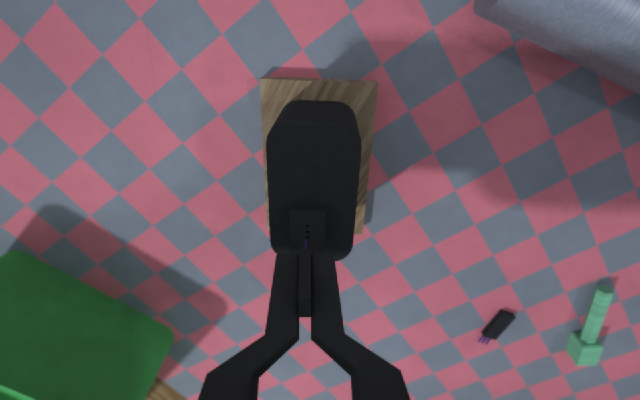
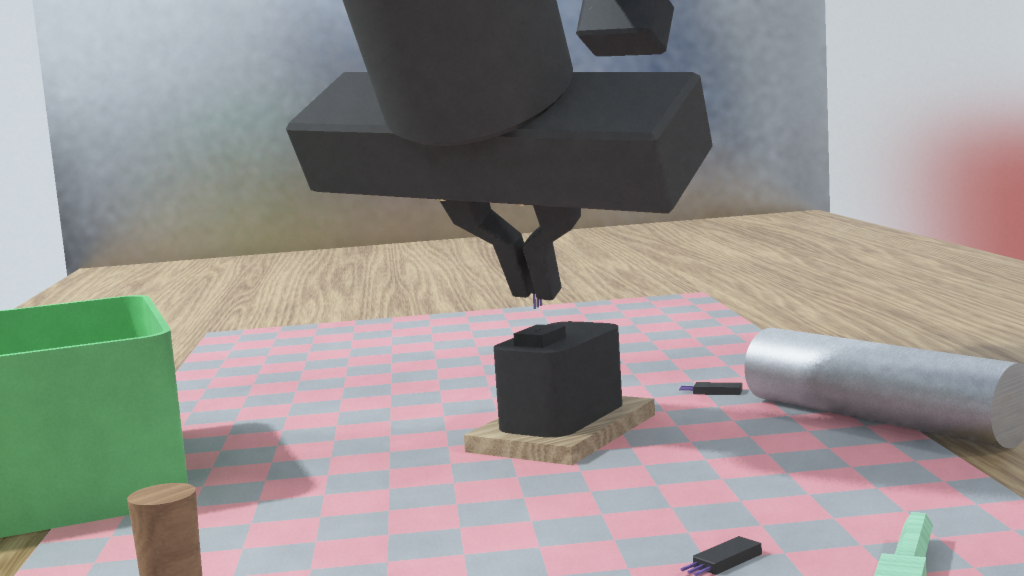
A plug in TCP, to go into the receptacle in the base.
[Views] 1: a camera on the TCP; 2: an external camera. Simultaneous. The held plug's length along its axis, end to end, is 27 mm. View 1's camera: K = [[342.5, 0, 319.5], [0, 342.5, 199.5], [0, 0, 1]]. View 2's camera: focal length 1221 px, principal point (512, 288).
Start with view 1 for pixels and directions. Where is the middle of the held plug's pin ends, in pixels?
(305, 246)
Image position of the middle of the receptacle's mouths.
(307, 232)
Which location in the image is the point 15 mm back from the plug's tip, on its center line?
(305, 276)
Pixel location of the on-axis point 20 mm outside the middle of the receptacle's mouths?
(303, 266)
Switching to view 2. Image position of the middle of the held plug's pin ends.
(537, 307)
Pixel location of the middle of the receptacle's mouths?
(539, 329)
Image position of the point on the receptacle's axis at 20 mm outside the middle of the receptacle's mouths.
(536, 279)
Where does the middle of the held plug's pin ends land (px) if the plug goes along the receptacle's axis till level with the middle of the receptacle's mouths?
(539, 329)
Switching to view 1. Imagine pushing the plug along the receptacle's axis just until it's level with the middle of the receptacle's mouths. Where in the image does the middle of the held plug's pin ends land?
(307, 232)
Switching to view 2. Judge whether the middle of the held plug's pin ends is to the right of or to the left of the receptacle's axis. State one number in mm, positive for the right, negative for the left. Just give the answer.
-0.1
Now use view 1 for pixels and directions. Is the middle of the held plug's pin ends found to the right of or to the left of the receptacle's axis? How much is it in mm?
0.1 mm left
